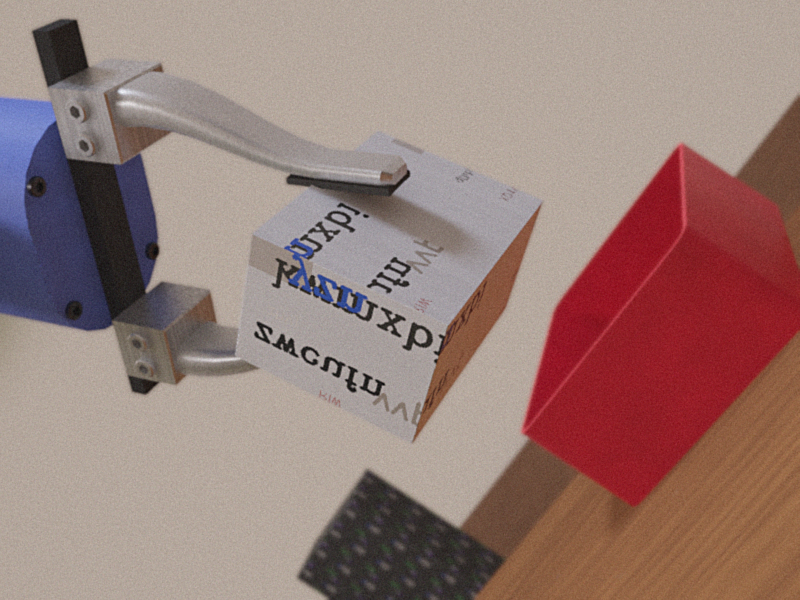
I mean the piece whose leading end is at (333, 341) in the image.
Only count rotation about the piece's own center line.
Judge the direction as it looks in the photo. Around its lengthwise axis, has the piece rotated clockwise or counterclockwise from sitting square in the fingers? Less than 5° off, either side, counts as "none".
Clockwise
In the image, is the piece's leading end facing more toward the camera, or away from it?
Toward
